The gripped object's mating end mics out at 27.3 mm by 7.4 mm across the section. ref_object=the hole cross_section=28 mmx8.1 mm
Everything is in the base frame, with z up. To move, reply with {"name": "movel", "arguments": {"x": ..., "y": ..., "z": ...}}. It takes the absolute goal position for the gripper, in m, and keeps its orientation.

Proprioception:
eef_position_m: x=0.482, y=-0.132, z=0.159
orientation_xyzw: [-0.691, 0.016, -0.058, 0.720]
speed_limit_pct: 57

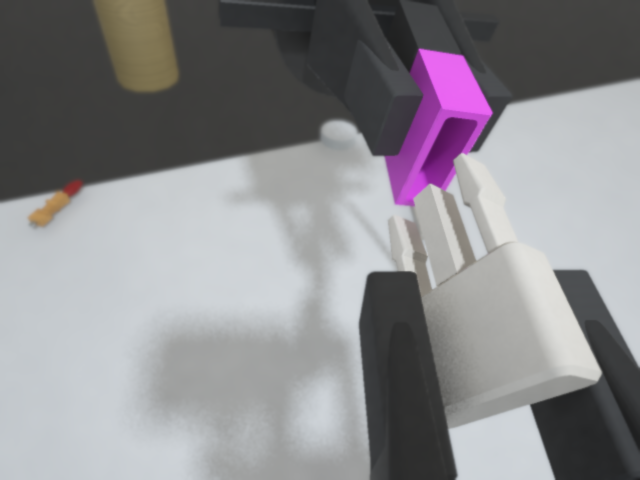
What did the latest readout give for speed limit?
57%
